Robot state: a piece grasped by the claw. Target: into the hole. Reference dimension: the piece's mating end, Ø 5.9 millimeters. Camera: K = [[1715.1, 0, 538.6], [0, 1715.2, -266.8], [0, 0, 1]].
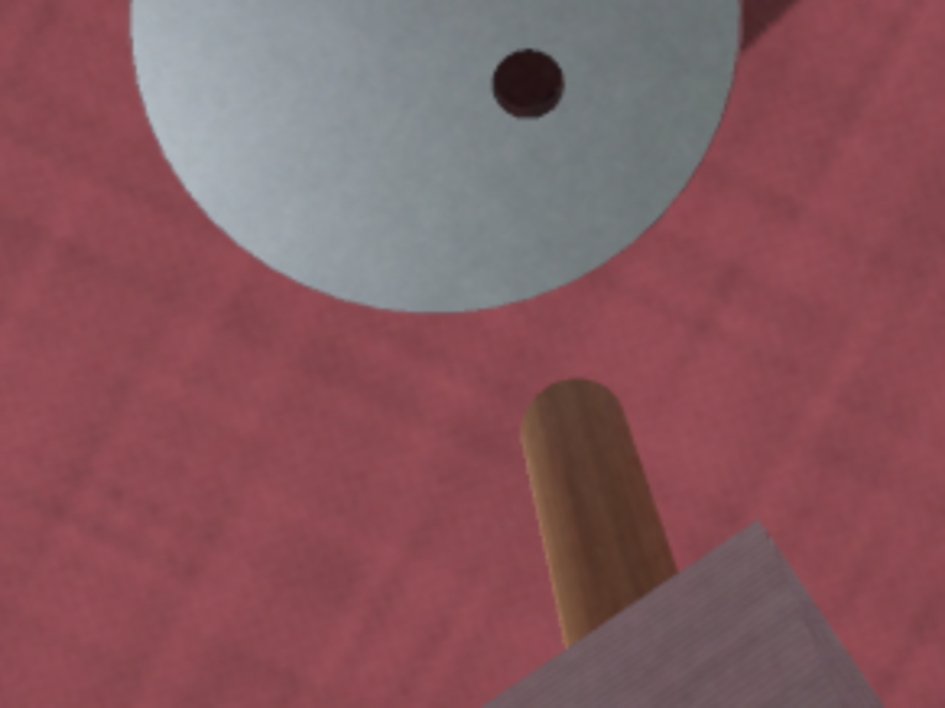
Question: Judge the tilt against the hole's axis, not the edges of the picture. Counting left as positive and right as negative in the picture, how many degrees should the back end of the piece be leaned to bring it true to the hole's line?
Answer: 5°
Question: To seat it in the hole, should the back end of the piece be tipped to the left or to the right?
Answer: left
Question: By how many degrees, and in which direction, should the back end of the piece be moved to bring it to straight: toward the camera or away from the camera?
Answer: 2°, away from the camera
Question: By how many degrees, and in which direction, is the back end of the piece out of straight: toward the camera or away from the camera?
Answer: 2°, toward the camera
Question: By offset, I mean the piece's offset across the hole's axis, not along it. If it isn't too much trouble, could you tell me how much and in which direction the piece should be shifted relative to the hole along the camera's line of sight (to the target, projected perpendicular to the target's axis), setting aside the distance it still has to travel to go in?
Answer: 2 mm toward the camera
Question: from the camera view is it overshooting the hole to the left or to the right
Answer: to the right
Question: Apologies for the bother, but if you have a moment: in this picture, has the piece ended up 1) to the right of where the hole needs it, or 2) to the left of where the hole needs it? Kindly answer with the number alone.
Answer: 1
